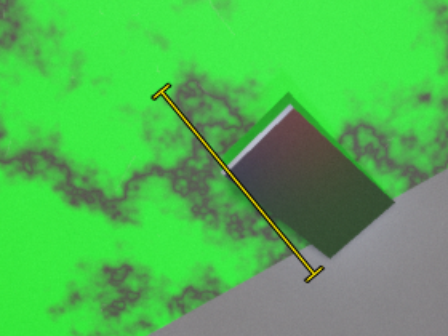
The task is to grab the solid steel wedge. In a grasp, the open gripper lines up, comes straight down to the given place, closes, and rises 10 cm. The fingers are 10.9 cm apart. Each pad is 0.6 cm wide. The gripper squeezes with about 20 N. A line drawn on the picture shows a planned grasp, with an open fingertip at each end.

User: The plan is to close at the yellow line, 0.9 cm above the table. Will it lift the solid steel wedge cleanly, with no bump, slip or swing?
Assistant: No.
